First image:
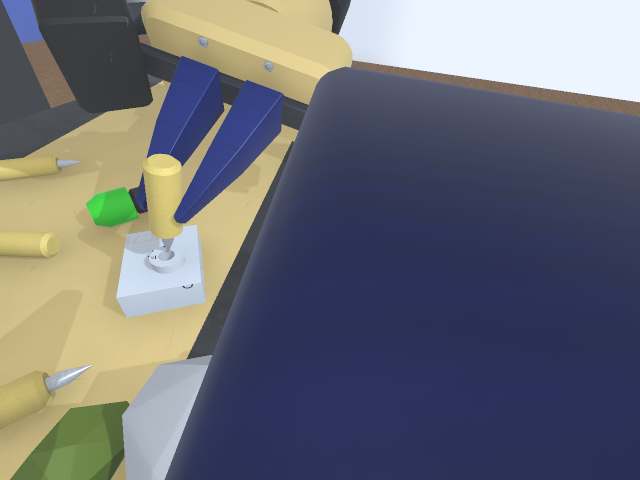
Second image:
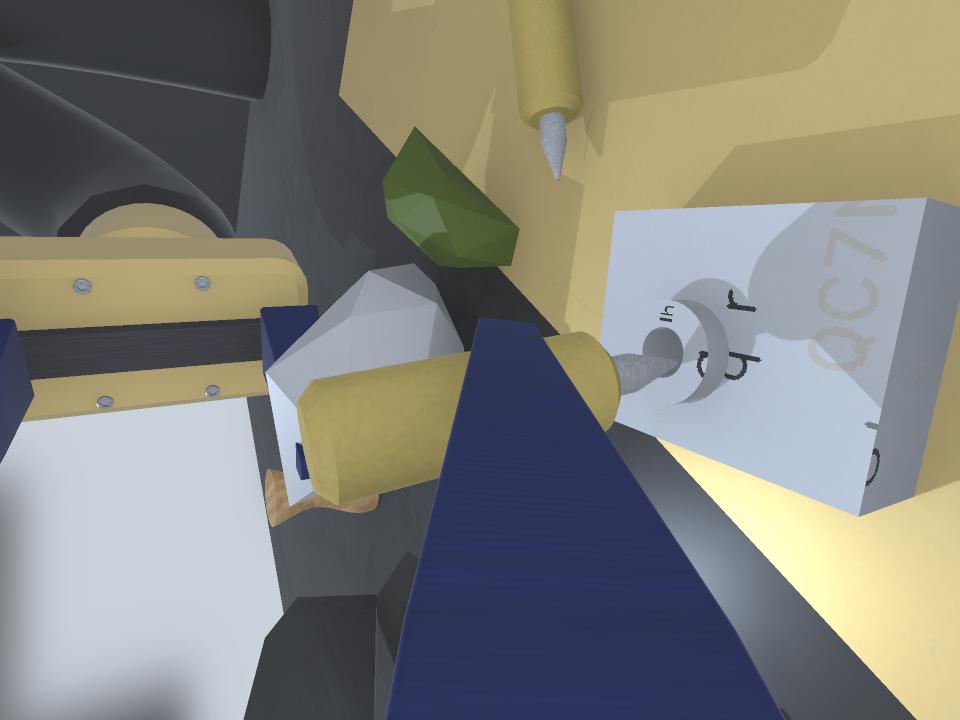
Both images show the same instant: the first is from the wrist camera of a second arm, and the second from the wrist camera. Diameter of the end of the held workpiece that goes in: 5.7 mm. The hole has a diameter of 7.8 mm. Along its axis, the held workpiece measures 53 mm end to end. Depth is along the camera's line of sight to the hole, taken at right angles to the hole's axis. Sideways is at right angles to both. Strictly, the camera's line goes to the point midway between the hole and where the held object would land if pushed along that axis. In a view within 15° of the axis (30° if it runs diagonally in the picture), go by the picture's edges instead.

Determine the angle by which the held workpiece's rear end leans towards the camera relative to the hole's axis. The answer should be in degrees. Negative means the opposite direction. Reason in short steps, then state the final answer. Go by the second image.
If it were straight, the held workpiece would be seen about 39° from end-on
It's seen about 48° from end-on
Its rear end leans 48 - 39 = 9° farther from the camera, so its tip points closer to the camera
Answer: -9
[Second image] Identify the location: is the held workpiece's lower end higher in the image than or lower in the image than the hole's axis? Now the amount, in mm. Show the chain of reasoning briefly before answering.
Tip at (676, 362), hole at (661, 352)
Gap along the axis ≈ 0.2 mm
Pushed straight in, it lands at (677, 362)
Its miss has a component of 10.6 px down in the image
Scale that way ≈ 6.66 px/mm
Offset = 10.6 / 6.66 = 1.6 mm
Answer: 1.6 mm lower
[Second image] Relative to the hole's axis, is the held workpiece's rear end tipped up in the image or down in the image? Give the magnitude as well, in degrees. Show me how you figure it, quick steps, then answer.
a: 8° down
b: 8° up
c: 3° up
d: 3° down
Tip at (676, 362)
50 mm back along its center line: (335, 439)
If it were straight, that would be at (344, 378)
The difference has a component of 65.2 px down in the image
At about 9.39 px/mm, that's 65.2 / 9.39 = 6.9 mm
Its rear end leans asin(6.9 / 50) = 8° that way, so its tip points up in the image
Answer: a
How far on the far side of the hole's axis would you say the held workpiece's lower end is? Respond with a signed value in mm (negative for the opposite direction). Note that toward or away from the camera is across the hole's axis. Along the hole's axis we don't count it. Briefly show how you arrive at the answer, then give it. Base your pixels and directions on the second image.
The second image: tip at (676, 362), hole at (661, 352)
The first image: tip at (168, 250), hole at (166, 255)
Let g be the gap along the axis, d the offset away from the second image's camera, and s the offset downward in the second image
s ≈ 1.6 mm
In the second image it looks -1.9 mm out along the axis: 0.64 g + 0.76 d - 0.01 s = -1.9
In the first image it looks 2.0 mm out along the axis: 0.76 g - 0.65 d + 0.01 s = 2.0
Solving: g = 0.3 mm, d = -2.7 mm
Answer: -2.7
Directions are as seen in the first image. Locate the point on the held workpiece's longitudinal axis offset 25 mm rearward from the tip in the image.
(165, 214)
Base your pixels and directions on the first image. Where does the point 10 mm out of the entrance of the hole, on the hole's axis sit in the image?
(161, 240)
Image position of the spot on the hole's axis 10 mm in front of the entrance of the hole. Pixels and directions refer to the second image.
(614, 353)
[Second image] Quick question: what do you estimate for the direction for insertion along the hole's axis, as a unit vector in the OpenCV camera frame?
[0.85, -0.03, 0.52]
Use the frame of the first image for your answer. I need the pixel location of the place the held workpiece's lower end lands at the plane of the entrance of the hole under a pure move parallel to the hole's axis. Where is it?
(168, 251)
